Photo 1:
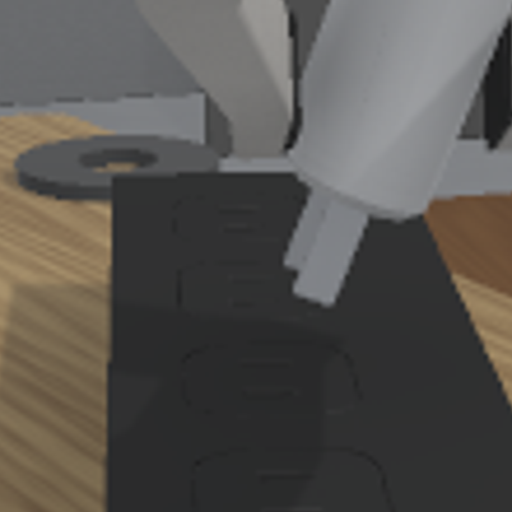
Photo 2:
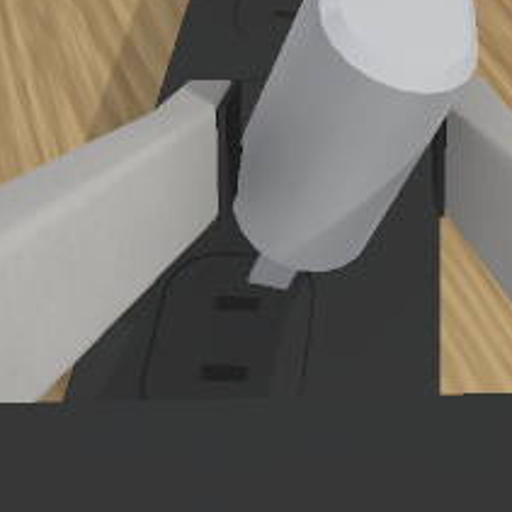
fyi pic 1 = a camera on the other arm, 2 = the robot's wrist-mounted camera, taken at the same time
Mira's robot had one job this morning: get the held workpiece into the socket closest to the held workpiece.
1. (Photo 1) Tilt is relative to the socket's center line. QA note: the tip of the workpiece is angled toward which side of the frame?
Left
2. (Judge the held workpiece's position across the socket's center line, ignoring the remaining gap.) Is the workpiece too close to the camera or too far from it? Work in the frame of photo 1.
Too far
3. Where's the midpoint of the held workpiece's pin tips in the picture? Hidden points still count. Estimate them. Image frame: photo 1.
[306, 285]
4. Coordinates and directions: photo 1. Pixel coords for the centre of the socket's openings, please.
[269, 378]
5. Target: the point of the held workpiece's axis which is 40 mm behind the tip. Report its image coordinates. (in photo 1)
[409, 28]
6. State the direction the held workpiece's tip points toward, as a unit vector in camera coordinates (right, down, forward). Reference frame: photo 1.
[-0.35, 0.80, 0.48]
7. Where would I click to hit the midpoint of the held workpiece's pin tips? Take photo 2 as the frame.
[271, 248]
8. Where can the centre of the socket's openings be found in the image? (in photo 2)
[230, 335]
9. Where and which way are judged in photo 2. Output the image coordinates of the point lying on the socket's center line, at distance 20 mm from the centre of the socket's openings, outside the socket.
[219, 261]
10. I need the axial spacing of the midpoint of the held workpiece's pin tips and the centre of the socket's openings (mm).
11.6 mm
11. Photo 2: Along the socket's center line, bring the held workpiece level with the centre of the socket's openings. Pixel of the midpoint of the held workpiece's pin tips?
[275, 290]
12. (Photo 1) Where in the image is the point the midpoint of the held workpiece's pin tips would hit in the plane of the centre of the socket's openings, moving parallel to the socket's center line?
[306, 357]
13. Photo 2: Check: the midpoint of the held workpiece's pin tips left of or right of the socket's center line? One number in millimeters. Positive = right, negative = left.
8.4
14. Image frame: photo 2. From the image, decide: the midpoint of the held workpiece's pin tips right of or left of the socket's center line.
Right
